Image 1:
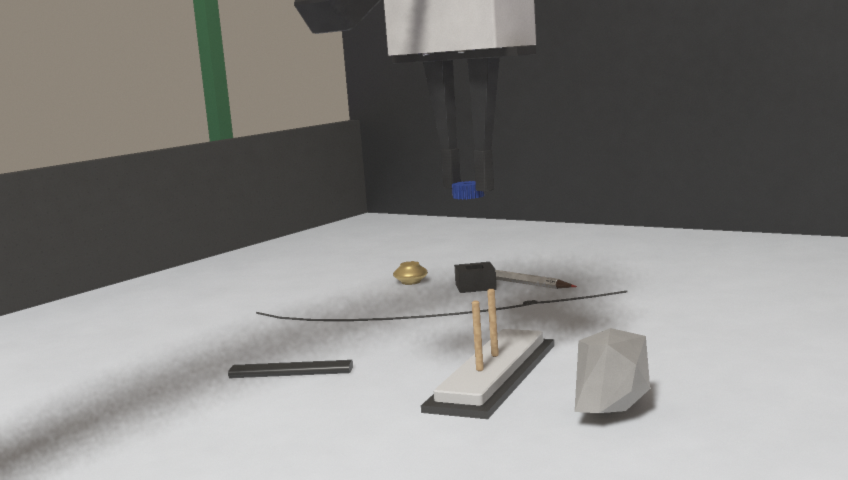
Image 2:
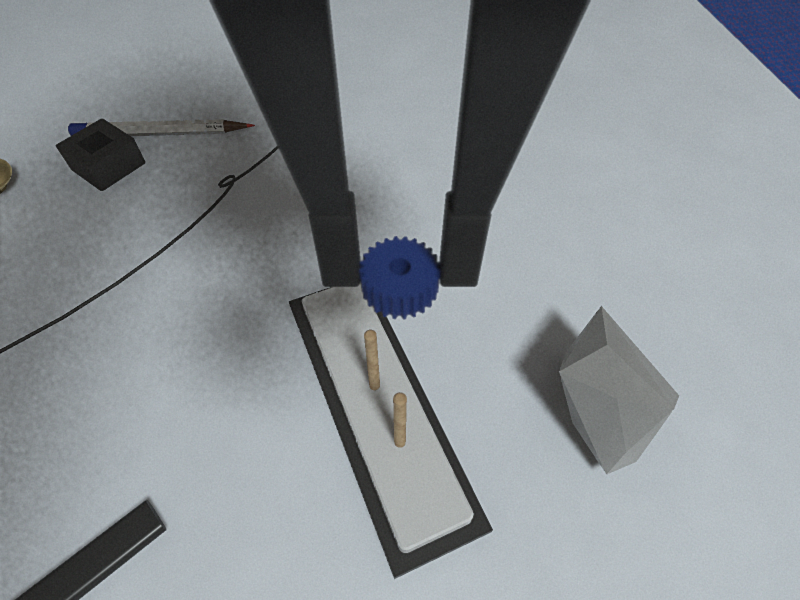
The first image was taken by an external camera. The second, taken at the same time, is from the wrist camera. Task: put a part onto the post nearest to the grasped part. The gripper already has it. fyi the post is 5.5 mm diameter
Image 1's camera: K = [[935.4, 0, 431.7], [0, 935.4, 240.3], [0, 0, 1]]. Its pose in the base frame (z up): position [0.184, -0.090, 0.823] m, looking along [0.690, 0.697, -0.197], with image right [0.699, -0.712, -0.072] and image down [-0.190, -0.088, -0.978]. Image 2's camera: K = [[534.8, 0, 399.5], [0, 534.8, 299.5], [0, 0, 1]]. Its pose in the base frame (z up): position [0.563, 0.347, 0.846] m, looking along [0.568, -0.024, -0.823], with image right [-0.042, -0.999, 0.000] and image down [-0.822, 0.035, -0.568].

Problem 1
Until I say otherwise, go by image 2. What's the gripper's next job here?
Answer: It's lined up and straight, so guide it straight on.
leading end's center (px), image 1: (468, 196)
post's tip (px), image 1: (475, 301)
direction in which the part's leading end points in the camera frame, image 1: [0.07, 0.98, 0.20]
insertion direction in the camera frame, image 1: [0.07, 0.98, 0.20]
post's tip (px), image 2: (400, 397)
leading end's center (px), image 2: (400, 287)
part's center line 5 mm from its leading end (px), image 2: (400, 276)
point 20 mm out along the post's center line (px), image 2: (400, 374)
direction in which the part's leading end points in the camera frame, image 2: [0.00, 0.57, 0.82]
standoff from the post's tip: 74.6 mm
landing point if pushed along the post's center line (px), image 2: (400, 397)
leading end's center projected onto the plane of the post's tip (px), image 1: (475, 301)
